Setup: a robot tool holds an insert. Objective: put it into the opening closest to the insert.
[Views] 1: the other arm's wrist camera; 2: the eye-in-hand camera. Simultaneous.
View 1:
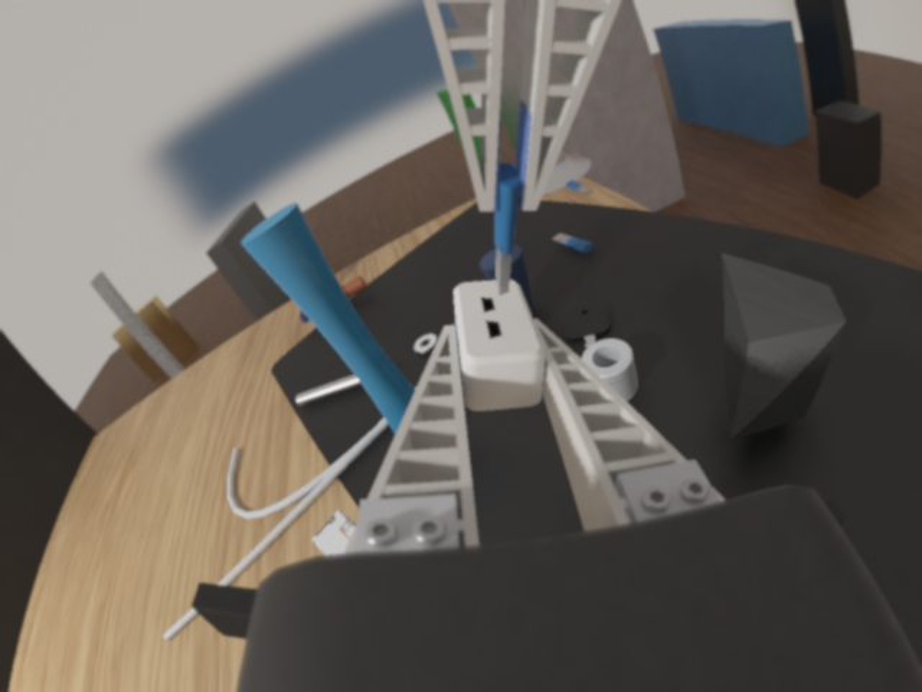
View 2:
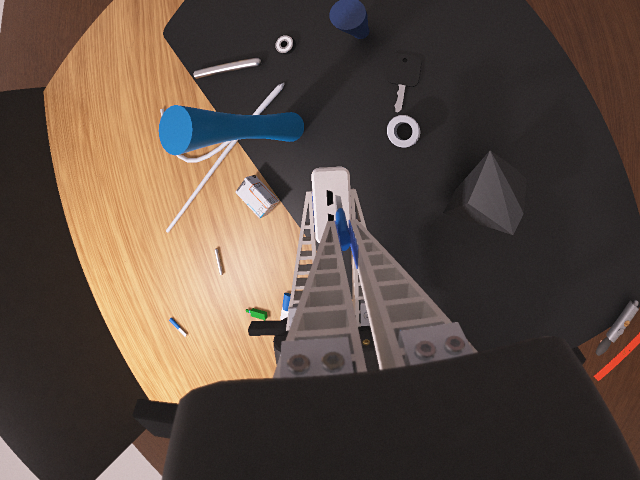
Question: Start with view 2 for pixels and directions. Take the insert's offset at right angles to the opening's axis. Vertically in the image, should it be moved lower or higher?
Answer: Higher
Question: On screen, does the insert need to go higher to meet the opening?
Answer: Yes
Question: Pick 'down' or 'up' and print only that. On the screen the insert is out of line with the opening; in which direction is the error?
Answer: down
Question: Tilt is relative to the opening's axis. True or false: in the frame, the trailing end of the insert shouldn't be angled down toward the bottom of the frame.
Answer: True
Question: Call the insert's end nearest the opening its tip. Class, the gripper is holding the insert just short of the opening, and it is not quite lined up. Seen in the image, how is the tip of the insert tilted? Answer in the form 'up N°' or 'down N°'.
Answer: up 19°
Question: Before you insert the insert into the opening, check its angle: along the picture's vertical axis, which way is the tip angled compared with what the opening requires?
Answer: Up
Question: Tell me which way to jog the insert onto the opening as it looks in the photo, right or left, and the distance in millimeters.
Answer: Left, 4.3 millimeters
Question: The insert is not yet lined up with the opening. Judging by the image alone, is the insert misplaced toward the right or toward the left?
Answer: Toward the right
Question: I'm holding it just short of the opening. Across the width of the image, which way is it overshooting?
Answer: To the right.
